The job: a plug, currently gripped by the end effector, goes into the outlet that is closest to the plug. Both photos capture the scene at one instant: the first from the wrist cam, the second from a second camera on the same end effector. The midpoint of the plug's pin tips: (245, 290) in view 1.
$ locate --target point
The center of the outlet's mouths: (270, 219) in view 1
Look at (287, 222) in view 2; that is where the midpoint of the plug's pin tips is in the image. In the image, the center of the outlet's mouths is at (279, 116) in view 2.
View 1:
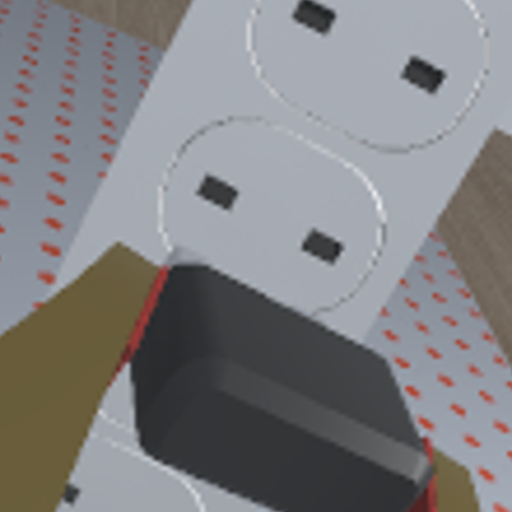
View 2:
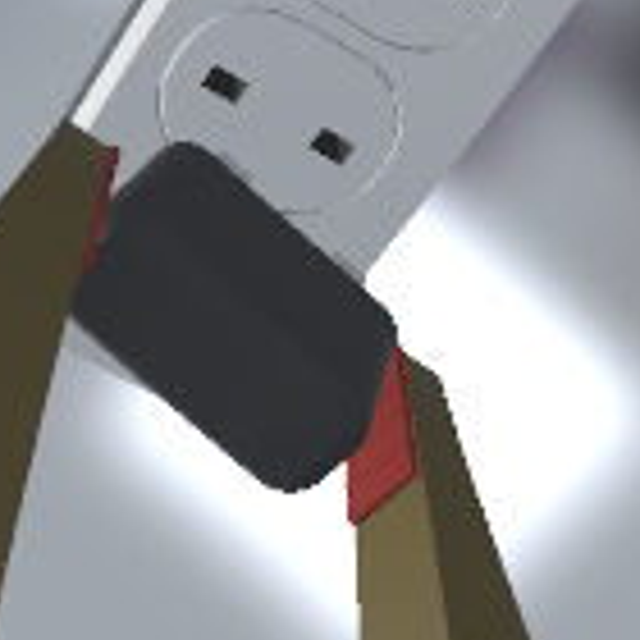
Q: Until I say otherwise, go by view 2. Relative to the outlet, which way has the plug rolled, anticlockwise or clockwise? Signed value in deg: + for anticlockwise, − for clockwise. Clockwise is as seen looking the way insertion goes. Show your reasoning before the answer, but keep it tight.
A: Across its tip, its midline runs from (214, 157) to (358, 285)
Matched to the outlet, that would run from (208, 165) to (365, 277)
So it's rolled about 7° clockwise
=> -7

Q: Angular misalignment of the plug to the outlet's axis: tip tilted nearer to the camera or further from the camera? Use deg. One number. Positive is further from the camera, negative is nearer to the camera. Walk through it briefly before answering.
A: Tip at (287, 222)
30 mm back along its center line: (235, 307)
If it were straight, that would be at (288, 343)
The difference has a component of 30.8 px nearer to the camera
At about 6.57 px/mm, that's 30.8 / 6.57 = 4.7 mm
Its tail end leans asin(4.7 / 30) = 9° that way, so its tip points further from the camera
=> 9

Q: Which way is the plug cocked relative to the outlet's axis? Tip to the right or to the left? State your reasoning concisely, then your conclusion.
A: Tip at (287, 222)
30 mm back along its center line: (235, 307)
If it were straight, that would be at (288, 343)
The difference has a component of 52.7 px to the left
At about 8.1 px/mm, that's 52.7 / 8.1 = 6.5 mm
Its tail end leans asin(6.5 / 30) = 13° that way, so its tip points to the right
=> Right
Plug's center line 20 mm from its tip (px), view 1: (264, 359)
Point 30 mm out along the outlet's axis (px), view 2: (279, 200)
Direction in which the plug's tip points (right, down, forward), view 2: [0.26, -0.25, 0.93]
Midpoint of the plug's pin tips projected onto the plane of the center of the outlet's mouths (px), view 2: (285, 118)
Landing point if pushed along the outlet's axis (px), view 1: (264, 217)
